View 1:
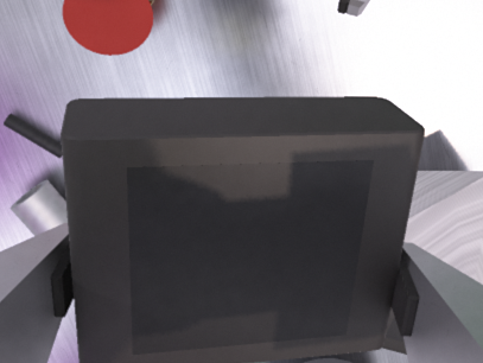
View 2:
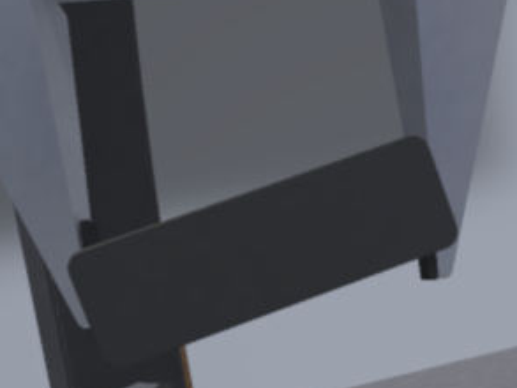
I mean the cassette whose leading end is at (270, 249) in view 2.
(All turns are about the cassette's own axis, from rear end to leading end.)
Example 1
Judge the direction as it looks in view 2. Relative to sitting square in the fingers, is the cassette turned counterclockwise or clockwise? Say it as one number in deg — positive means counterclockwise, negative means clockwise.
+12
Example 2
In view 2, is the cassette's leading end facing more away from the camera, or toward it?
Toward
